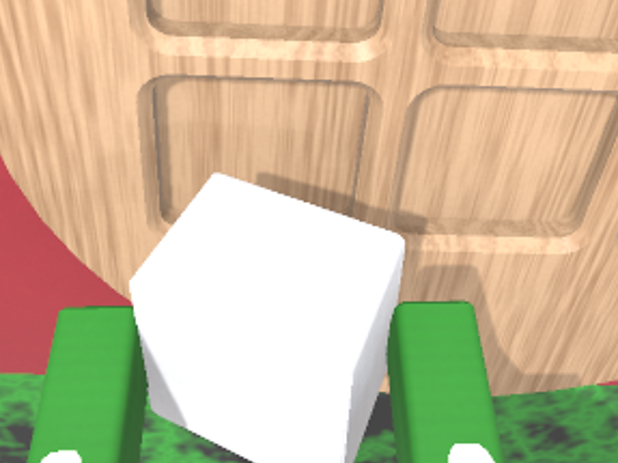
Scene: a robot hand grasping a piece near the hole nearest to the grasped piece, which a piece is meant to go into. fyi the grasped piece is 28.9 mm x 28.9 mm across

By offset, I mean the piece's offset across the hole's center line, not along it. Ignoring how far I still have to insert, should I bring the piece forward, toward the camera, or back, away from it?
I should bring it forward.
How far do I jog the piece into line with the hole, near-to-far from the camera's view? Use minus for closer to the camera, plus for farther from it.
-5.1 mm
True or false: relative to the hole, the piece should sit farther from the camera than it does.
False
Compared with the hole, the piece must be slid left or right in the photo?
Left
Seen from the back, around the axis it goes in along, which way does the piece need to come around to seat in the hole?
Clockwise
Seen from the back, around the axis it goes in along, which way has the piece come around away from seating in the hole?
Counterclockwise
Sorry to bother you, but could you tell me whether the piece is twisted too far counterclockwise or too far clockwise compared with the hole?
Counterclockwise
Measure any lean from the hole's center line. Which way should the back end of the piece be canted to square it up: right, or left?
It should be canted right.
